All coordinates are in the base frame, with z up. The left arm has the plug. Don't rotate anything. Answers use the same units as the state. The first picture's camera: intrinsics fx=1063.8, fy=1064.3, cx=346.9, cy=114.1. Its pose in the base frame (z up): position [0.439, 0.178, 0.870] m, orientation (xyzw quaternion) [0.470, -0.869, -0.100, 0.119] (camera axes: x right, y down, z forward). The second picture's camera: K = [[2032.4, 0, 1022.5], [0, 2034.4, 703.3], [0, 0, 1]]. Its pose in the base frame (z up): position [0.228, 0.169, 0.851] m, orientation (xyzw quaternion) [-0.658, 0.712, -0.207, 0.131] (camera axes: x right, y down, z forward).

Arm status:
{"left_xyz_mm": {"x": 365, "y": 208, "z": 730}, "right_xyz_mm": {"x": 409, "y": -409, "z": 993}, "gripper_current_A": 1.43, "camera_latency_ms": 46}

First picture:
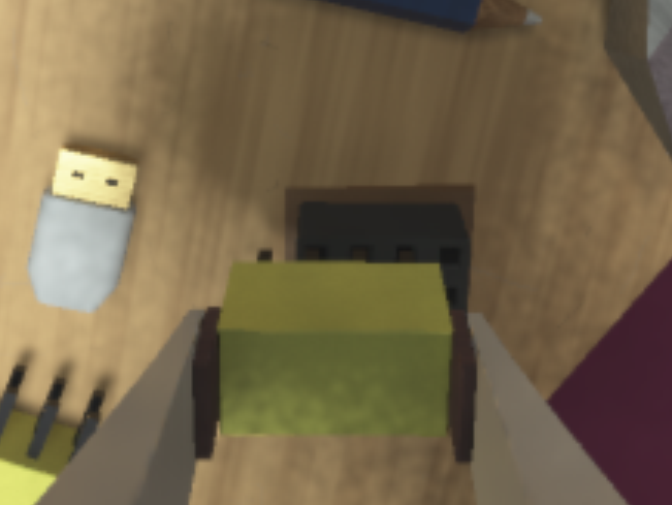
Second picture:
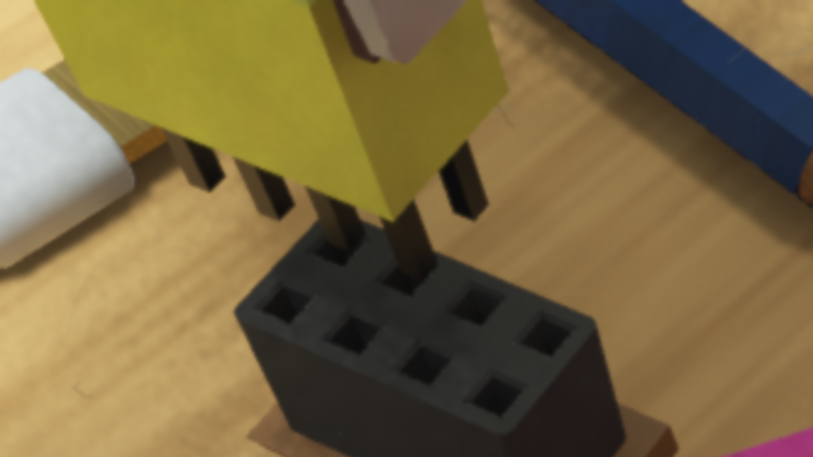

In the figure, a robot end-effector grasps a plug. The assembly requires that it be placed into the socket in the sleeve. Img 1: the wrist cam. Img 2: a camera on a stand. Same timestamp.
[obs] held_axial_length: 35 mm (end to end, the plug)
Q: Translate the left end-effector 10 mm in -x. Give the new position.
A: {"x": 355, "y": 208, "z": 730}
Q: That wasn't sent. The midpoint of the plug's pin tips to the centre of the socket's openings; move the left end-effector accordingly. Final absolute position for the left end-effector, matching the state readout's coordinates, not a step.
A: {"x": 357, "y": 202, "z": 722}
